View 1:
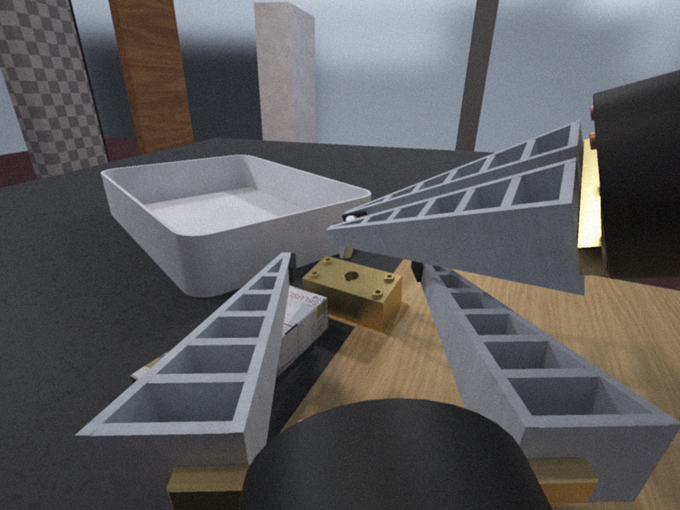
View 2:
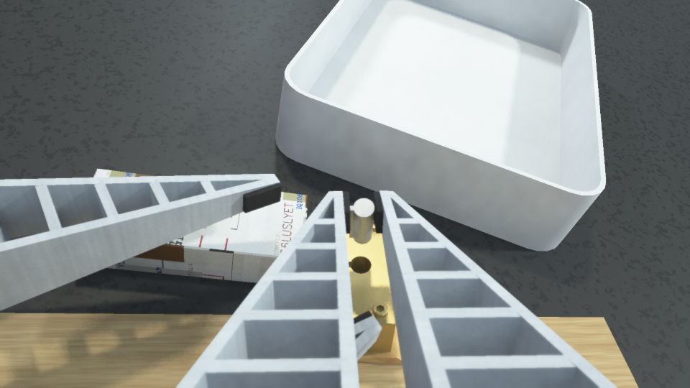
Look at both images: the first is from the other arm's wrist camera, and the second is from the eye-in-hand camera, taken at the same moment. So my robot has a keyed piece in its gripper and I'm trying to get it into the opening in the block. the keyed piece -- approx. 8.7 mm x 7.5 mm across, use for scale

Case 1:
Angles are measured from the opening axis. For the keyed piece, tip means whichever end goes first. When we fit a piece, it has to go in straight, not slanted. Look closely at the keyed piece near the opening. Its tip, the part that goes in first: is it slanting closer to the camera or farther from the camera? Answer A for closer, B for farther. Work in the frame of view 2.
B

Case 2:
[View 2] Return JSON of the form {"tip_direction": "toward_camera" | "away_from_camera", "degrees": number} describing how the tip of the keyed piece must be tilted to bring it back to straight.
{"tip_direction": "toward_camera", "degrees": 16.4}

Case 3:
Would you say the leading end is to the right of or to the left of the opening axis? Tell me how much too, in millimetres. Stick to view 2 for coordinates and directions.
left, 0.3 mm

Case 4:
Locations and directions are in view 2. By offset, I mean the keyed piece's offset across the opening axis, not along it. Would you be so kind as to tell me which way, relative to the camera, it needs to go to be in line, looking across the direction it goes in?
Toward the camera

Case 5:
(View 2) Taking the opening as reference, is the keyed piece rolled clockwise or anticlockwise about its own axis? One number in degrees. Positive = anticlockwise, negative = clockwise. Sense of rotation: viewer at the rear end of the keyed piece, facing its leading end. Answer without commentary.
1.0
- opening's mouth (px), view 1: (351, 275)
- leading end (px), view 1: (345, 253)
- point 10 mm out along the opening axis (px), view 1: (350, 261)
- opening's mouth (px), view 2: (360, 264)
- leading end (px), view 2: (362, 235)
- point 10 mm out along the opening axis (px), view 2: (361, 249)
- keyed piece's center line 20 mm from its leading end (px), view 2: (363, 213)
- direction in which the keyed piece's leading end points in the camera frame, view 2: [0.01, 0.46, 0.89]
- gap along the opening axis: 14.8 mm
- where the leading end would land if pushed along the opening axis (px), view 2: (360, 258)
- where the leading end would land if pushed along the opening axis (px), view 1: (347, 274)
